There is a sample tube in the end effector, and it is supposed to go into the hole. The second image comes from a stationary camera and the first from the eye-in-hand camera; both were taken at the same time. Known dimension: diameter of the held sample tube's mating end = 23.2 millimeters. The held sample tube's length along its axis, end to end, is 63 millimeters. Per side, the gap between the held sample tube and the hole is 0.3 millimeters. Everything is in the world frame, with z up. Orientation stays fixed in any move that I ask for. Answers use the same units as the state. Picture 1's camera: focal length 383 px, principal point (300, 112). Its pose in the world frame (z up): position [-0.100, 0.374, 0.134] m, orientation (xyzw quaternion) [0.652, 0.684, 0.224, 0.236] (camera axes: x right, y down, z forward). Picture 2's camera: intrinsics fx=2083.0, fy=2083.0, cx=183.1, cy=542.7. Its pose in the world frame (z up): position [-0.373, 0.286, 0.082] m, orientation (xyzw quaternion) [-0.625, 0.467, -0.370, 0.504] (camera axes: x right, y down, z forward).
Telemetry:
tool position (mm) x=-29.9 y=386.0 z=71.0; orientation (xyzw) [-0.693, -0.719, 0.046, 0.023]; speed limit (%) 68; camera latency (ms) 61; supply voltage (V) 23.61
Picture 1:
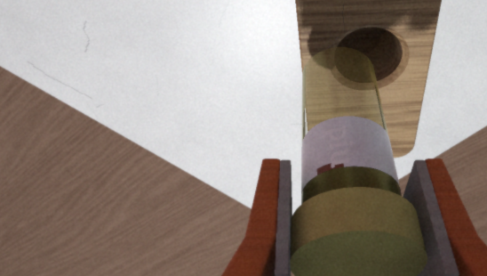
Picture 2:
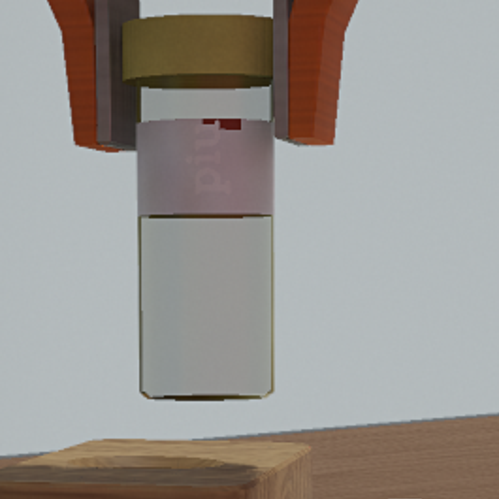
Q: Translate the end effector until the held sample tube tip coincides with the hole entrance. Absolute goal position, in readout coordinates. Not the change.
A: x=-29.3 y=397.3 z=59.1
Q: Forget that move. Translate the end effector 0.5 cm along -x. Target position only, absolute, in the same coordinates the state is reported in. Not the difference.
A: x=-34.9 y=386.0 z=71.0
